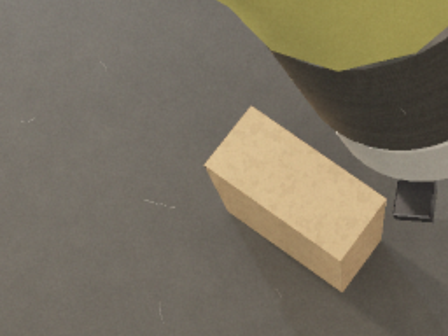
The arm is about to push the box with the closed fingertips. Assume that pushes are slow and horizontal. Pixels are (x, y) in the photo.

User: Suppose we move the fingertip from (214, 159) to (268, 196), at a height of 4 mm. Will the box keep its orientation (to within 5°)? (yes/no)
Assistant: yes

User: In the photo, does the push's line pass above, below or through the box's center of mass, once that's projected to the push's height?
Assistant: Through it
